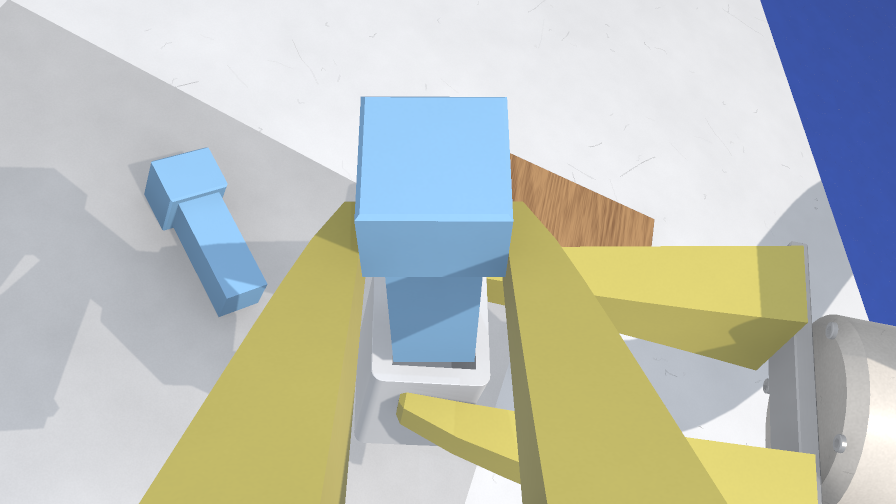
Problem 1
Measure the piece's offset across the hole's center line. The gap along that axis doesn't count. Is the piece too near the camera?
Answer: Yes

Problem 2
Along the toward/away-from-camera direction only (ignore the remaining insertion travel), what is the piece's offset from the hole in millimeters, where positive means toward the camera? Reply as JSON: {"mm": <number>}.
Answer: {"mm": 1.9}

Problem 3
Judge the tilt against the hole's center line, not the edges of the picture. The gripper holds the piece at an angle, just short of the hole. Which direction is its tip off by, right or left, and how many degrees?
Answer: Right, 9 degrees

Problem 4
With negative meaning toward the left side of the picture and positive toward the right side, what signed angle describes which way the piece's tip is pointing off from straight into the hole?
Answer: +9°

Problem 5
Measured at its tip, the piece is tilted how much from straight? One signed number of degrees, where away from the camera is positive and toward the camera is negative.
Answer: +3°

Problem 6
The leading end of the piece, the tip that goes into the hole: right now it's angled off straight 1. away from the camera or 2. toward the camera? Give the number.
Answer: 1
